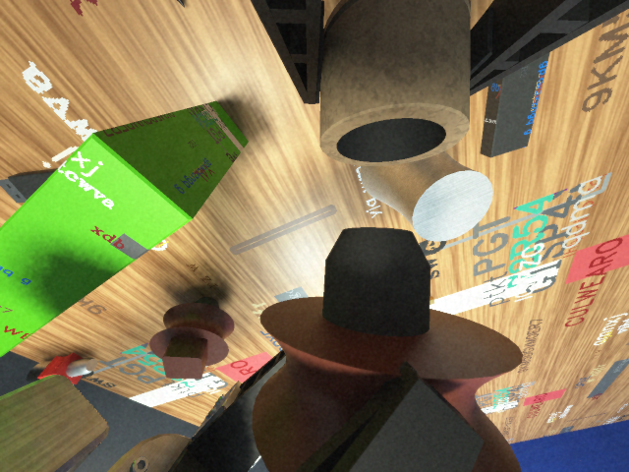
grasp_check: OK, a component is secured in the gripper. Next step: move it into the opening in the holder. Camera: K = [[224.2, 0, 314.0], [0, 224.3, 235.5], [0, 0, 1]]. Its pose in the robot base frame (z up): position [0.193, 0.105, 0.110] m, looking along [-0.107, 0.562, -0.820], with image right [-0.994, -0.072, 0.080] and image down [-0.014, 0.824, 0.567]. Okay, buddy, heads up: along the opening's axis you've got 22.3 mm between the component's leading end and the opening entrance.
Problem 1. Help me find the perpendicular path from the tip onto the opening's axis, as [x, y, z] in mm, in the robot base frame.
[-2.6, -0.2, 0.3]

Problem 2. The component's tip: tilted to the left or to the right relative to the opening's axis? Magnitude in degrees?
1 degree right

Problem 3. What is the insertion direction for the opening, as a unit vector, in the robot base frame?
[0.00, -0.82, -0.57]

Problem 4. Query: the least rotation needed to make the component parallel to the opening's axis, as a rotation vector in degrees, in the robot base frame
[-4, -2, 3]

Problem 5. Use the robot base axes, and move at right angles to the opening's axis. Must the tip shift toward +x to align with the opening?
no

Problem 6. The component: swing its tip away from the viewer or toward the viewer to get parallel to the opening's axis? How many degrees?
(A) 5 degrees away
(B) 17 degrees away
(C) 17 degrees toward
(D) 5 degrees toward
D

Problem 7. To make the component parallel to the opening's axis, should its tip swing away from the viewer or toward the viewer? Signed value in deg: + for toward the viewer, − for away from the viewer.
5
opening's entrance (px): (387, 145)
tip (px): (376, 231)
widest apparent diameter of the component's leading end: 70 px
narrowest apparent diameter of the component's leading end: 8 px
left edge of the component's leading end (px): (342, 230)
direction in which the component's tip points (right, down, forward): [0.06, -0.99, 0.08]
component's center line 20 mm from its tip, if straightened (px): (375, 310)
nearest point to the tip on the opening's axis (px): (386, 231)
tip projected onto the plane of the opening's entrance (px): (377, 145)
